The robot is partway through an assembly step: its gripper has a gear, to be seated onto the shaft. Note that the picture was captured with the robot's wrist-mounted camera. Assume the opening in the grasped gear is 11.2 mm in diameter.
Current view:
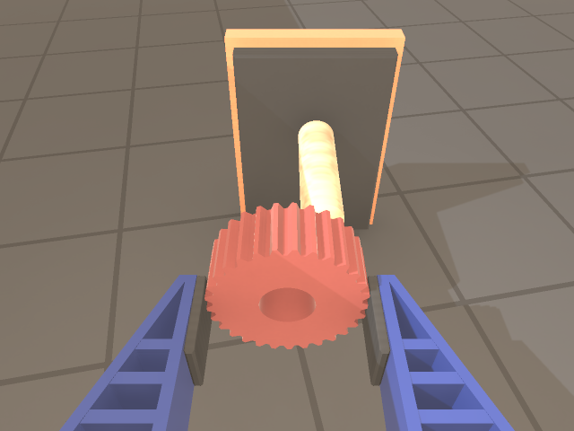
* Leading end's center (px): (287, 258)
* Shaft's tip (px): (323, 226)
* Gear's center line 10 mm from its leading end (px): (287, 296)
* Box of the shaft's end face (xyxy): [309, 216, 336, 235]
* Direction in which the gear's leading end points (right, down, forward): [0.00, -0.68, 0.73]
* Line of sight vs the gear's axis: 49°
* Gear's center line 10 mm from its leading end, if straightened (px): (287, 296)
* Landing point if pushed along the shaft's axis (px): (287, 219)
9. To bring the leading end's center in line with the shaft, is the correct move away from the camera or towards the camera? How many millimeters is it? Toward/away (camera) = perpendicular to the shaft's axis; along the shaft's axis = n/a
2.8 mm away
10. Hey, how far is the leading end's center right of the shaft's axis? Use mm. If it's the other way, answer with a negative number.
-8.4
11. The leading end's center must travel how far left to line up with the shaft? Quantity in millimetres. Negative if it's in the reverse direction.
-8.4
